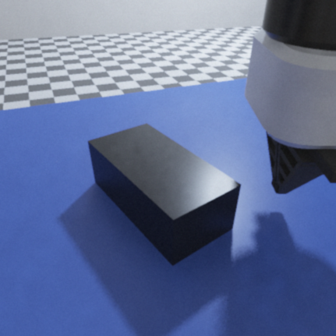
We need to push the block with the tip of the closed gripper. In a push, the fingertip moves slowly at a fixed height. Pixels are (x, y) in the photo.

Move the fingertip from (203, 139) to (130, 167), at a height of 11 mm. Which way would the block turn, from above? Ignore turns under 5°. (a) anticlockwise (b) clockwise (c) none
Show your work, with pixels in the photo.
In the photo, it goes mostly left.
The center of mass is at (157, 183). Projected to the push's height, it's at (157, 190).
The push's line passes above the center of mass.
Pushing left, above the center of mass, turns it counterclockwise.
Answer: a
